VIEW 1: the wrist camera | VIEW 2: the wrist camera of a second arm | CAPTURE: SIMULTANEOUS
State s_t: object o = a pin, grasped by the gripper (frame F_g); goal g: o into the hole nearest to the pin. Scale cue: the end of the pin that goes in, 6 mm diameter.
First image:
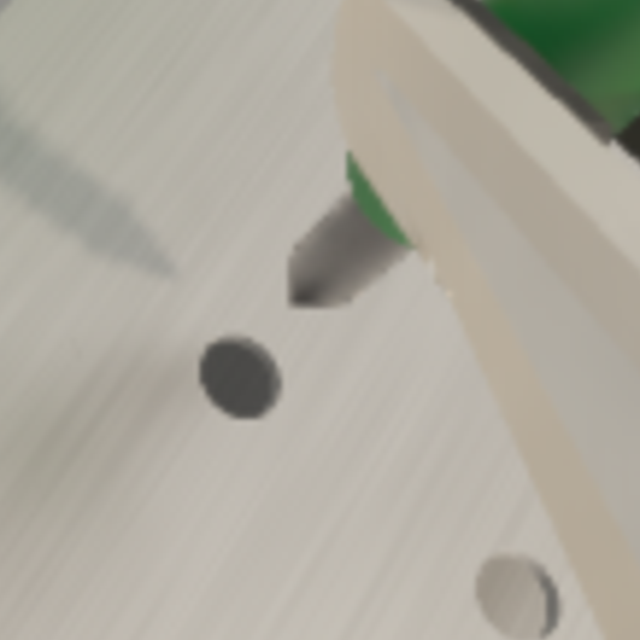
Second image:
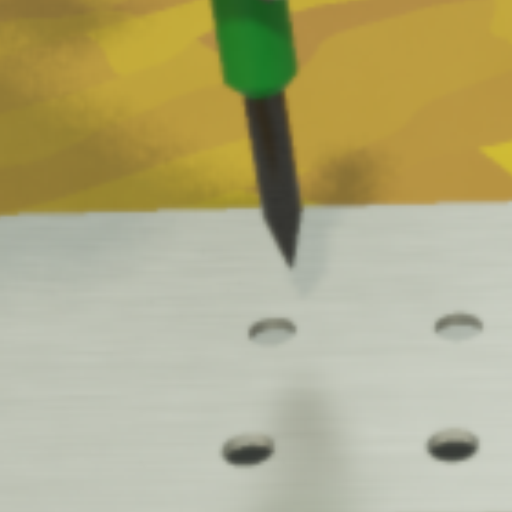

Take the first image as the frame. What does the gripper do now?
Swing the pin's back end 5° right, pivoting on its tip. Shift the pin 1.0 mm left and 3.8 mm down in the image. Then guide it straight in.
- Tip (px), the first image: (292, 302)
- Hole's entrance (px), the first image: (240, 376)
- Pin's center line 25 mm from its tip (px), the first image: (397, 203)
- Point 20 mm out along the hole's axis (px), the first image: (336, 316)
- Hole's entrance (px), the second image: (272, 331)
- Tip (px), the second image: (290, 266)
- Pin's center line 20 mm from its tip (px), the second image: (271, 142)
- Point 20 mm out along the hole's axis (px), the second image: (258, 216)
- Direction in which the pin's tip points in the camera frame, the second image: [0.09, 0.90, 0.43]
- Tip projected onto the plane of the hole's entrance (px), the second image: (297, 324)
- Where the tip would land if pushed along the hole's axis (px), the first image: (245, 333)
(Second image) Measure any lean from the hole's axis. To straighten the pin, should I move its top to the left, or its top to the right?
Top to the right
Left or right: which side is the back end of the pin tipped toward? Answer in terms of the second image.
Left
